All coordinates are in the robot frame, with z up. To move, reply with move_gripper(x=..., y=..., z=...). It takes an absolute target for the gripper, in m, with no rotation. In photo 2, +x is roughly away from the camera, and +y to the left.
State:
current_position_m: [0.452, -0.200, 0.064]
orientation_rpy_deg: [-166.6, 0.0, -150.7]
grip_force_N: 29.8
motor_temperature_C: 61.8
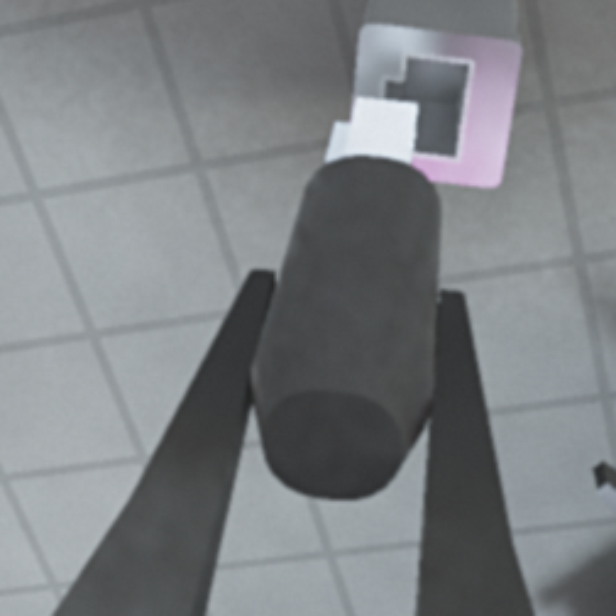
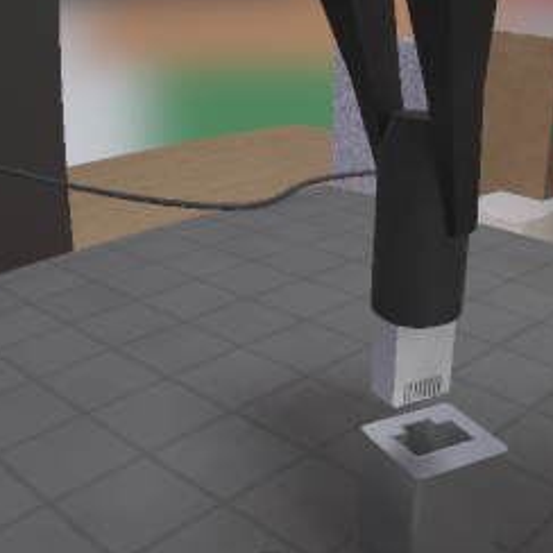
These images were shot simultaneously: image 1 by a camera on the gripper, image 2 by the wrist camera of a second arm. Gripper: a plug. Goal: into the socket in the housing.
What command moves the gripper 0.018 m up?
move_gripper(x=0.452, y=-0.200, z=0.082)
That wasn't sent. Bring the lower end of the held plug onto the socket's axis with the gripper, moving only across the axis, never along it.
move_gripper(x=0.449, y=-0.204, z=0.064)
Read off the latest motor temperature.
61.8 C
